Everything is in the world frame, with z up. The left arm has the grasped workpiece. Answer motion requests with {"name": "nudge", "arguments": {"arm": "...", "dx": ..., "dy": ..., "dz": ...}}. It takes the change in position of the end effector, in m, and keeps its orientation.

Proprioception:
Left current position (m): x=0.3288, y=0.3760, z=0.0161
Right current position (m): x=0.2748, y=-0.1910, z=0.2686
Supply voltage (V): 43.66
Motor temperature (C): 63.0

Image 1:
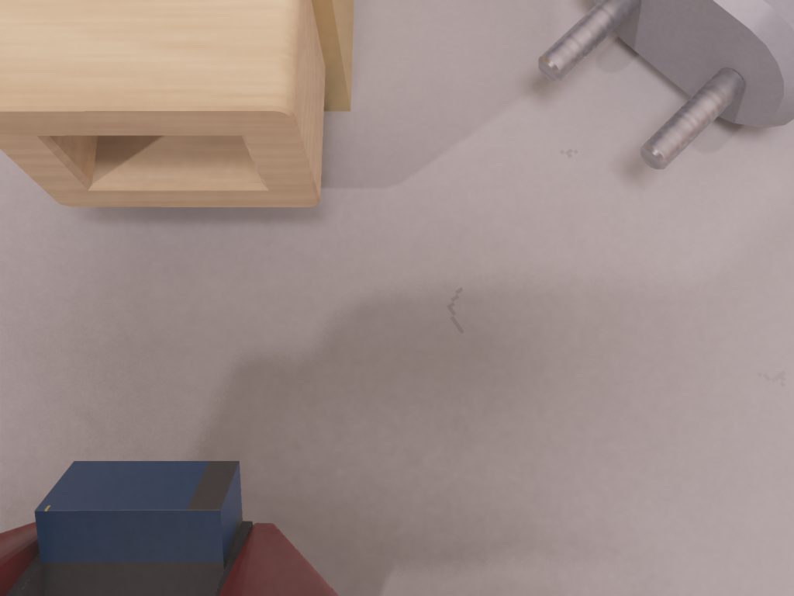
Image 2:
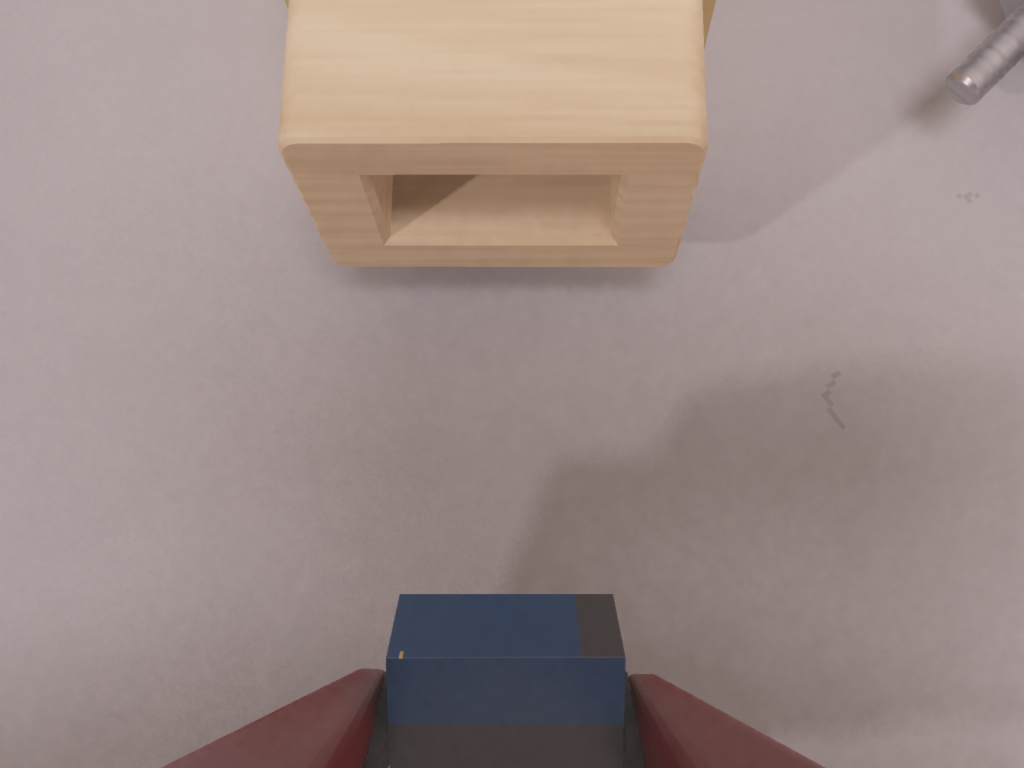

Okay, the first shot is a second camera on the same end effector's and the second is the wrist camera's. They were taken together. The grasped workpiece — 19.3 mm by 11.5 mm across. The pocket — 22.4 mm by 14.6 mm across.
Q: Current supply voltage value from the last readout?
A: 43.66 V
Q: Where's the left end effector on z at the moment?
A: 0.0161 m
